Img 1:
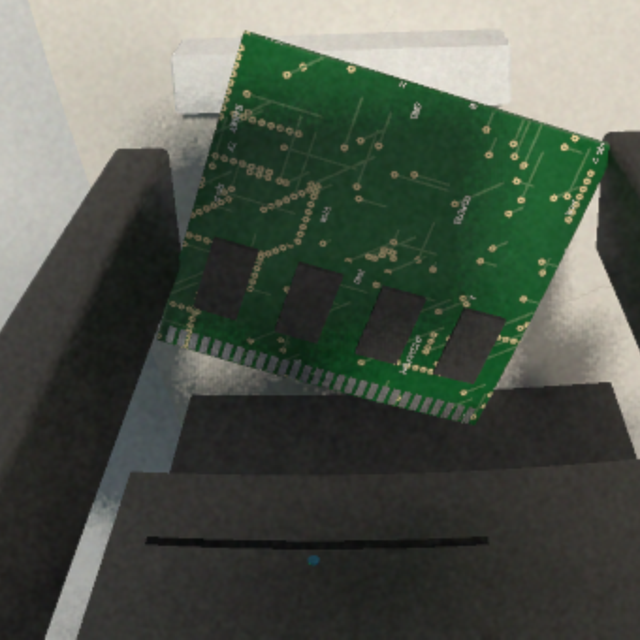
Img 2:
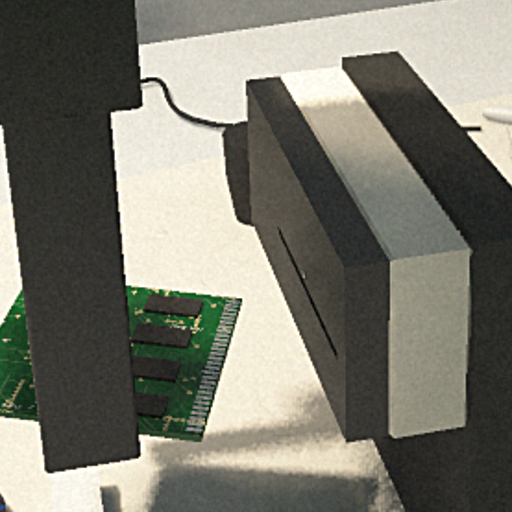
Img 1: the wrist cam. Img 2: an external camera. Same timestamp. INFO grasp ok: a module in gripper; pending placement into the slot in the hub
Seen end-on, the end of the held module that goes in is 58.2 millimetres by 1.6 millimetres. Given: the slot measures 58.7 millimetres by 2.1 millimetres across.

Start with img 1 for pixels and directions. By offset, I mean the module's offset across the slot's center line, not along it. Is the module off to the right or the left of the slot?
It's off to the right.

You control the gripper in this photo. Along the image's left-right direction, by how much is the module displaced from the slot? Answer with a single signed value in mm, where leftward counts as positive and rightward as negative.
-2.8 mm

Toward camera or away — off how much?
18.9 mm away from the camera.

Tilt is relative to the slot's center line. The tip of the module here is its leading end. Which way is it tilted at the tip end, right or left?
left

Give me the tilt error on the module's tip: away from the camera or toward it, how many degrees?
Away from the camera, 7°

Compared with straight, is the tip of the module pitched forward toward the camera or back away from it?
The tip is pitched back away from the camera.
